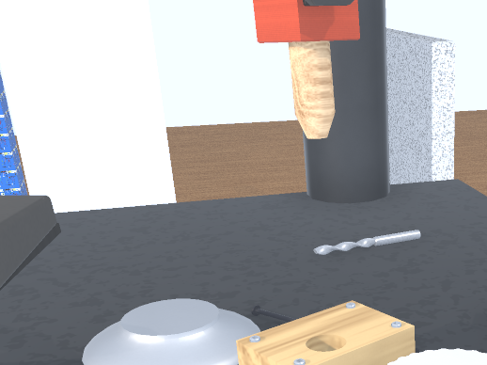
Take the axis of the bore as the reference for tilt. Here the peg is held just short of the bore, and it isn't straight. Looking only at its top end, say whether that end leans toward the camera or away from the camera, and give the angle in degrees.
Away from the camera, 4°
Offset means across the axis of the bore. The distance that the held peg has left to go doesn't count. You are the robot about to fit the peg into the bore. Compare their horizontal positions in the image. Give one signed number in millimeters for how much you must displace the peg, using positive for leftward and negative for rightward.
+1 mm
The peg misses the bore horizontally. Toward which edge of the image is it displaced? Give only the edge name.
right
